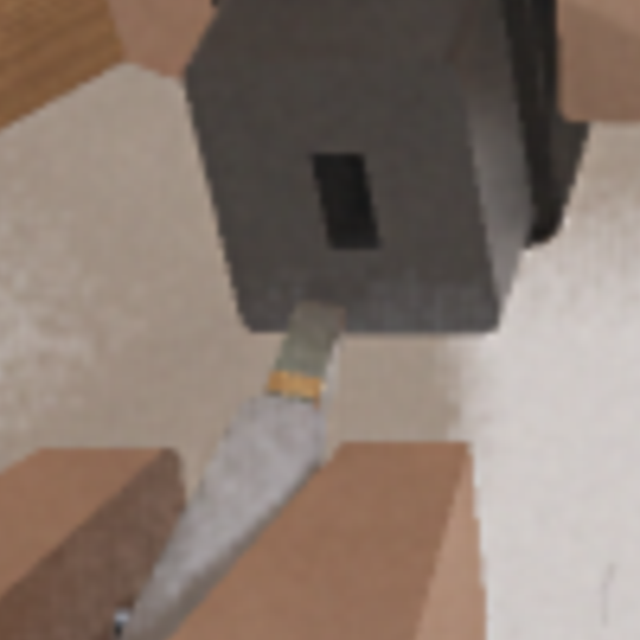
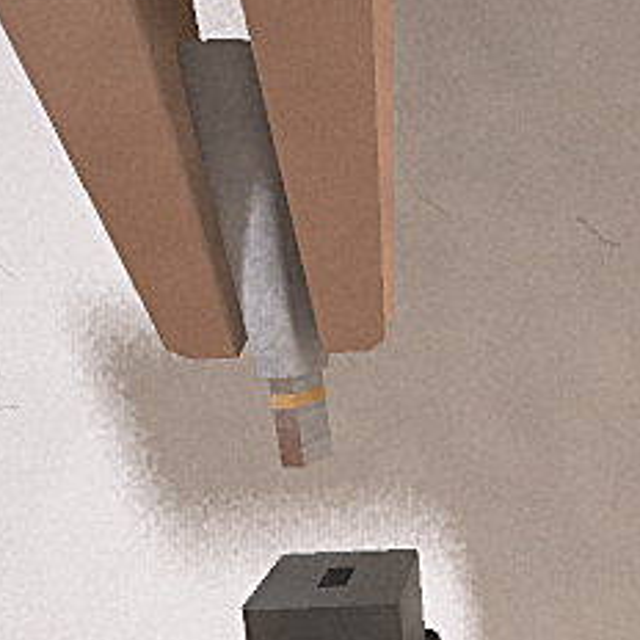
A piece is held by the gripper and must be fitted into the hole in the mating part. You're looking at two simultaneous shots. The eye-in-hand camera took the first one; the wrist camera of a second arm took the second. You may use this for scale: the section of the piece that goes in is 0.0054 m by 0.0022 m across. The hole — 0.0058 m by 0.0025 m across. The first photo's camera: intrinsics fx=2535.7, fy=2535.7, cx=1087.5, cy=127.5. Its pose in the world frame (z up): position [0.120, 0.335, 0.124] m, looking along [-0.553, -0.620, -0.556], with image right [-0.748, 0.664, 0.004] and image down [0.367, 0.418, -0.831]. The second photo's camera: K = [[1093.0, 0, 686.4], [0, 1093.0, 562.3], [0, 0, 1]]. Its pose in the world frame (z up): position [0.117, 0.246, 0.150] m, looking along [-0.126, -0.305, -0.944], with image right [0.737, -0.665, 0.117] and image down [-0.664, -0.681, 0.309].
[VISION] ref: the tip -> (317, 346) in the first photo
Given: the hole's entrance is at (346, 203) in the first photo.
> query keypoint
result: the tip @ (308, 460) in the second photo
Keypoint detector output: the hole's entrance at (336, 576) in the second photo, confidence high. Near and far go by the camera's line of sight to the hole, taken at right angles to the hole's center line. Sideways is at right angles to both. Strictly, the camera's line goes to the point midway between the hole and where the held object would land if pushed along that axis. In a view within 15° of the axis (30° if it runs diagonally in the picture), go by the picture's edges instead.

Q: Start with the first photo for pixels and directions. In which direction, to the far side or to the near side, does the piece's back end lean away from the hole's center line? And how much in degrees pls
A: 1° to the near side
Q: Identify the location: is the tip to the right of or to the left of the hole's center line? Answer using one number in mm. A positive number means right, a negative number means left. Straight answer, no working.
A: 1.3
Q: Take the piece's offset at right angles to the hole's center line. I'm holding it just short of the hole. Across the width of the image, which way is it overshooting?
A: To the right.
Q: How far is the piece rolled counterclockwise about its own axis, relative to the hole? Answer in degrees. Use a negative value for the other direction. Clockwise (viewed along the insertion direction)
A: -16
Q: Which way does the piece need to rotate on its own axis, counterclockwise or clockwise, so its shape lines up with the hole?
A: Counterclockwise
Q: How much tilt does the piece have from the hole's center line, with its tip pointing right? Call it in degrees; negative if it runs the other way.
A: -2
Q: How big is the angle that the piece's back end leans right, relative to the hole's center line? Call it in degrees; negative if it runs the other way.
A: 2
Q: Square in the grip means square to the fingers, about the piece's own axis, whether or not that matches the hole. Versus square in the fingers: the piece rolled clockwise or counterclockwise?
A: Clockwise
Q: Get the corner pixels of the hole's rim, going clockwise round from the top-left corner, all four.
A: (310, 154), (362, 154), (381, 250), (330, 250)
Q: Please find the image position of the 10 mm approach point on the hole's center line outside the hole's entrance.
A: (292, 331)
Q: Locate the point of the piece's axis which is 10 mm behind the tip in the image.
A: (264, 495)
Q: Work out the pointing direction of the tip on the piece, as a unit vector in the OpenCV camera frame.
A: [-0.03, -0.56, 0.83]
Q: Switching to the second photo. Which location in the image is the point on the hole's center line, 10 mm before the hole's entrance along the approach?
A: (325, 471)
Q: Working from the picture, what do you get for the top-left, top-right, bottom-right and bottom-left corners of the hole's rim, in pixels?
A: (328, 567), (355, 566), (345, 586), (316, 587)
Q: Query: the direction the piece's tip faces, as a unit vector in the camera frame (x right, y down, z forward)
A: [0.04, 0.95, 0.31]
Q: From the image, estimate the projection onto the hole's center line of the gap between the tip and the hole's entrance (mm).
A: 11.0
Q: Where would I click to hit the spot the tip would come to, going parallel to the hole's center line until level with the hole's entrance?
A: (321, 577)
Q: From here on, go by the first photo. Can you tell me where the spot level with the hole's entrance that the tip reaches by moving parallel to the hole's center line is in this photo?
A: (375, 204)
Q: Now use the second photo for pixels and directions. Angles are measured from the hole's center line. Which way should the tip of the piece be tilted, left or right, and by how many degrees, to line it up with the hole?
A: Left, 2 degrees
